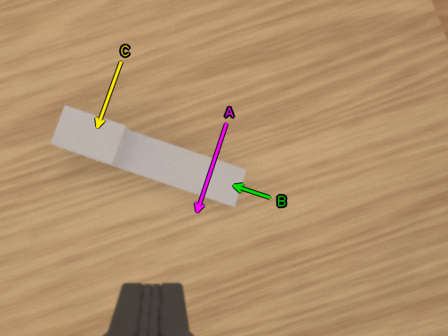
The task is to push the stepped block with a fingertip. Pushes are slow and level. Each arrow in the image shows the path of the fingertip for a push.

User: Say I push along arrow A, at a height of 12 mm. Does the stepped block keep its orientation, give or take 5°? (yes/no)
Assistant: no

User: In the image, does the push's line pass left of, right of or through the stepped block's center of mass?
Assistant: Right of it

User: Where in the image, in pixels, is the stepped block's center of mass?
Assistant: (135, 153)

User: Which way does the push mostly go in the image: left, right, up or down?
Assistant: down

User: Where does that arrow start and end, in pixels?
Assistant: From (226, 124) to (197, 211)
